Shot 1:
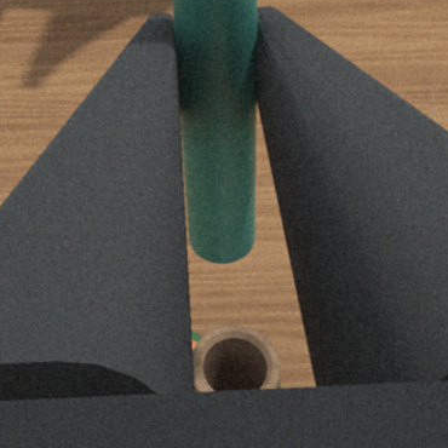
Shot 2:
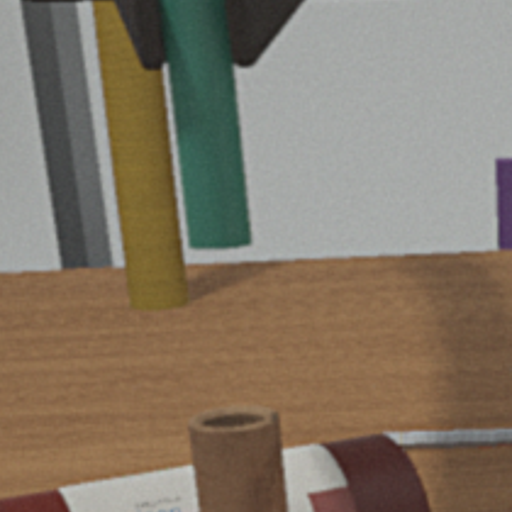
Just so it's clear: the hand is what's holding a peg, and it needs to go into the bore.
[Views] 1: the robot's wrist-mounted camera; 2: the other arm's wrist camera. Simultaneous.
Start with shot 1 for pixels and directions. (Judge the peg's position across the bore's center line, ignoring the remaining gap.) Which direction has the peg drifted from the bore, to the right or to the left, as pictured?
It has drifted to the left.

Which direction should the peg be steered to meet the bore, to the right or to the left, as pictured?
It should be steered to the right.

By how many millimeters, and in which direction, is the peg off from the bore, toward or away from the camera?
5.5 mm away from the camera

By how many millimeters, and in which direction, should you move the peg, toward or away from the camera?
5.5 mm toward the camera

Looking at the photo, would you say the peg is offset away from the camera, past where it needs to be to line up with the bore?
Yes
